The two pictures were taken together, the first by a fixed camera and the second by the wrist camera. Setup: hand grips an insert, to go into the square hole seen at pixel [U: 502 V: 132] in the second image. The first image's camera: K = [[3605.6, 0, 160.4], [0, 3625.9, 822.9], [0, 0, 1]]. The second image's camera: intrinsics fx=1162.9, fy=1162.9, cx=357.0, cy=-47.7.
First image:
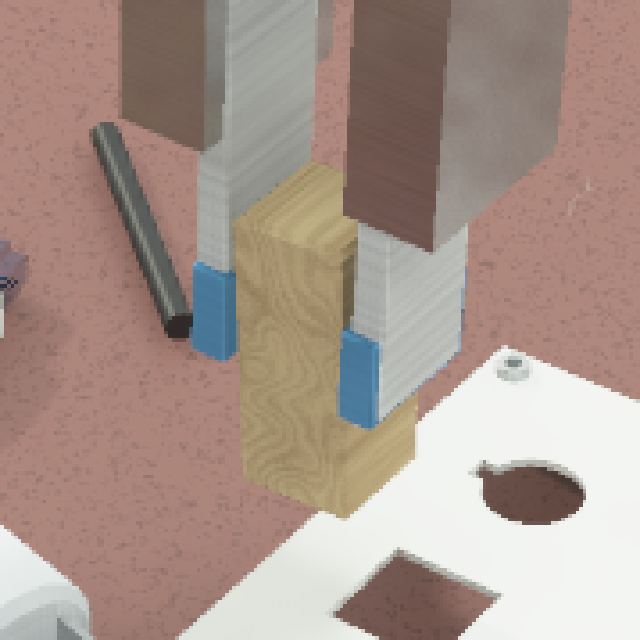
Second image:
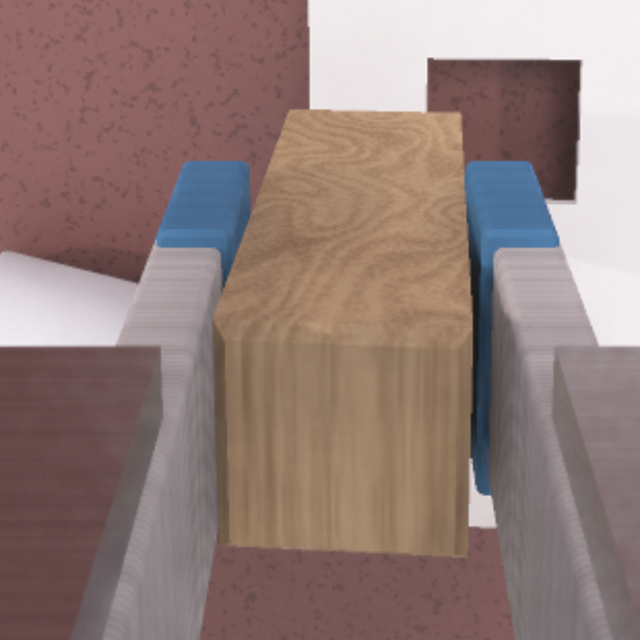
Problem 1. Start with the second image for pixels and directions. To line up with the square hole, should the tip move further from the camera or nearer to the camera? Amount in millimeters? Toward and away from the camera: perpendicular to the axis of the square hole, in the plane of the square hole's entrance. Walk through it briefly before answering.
The second image: tip at [375, 187], square hole at [502, 132]
The first image: tip at [330, 472], square hole at [414, 604]
Let g be the gap along the axis, d the offset away from the second image's camera, and s the offset to the right in the second image
s ≈ -17.7 mm
In the second image it looks 2.9 mm out along the axis: 0.36 g + 0.92 d + 0.13 s = 2.9
In the first image it looks 21.4 mm out along the axis: 0.76 g - 0.58 d - 0.28 s = 21.4
Solving: g = 20.0 mm, d = -2.2 mm
Answer: 2.2 mm further

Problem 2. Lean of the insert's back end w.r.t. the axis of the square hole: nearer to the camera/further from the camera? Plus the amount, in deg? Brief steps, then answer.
Tip at [375, 187]
50 mm back along its center line: [343, 428]
If it were straight, that would be at [366, 429]
The difference has a component of 2.5 px nearer to the camera
At about 10.72 px/mm, that's 2.5 / 10.72 = 0.2 mm
Its back end leans asin(0.2 / 50) = 0° that way
Answer: 0°

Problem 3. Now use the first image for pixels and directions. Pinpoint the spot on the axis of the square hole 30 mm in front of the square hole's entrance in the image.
[420, 464]

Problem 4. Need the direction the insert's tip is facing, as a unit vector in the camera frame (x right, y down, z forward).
[0.05, 0.74, 0.67]

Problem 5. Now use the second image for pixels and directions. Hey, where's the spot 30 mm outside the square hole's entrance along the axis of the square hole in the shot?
[526, 224]

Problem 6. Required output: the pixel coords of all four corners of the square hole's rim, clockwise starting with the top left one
[427, 58], [582, 59], [576, 204], [425, 202]

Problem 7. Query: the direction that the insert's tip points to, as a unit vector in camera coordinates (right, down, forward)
[0.07, -0.21, 0.98]

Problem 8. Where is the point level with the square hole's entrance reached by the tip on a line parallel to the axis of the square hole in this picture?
[377, 130]

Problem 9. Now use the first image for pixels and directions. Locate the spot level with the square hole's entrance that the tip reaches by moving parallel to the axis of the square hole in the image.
[328, 564]
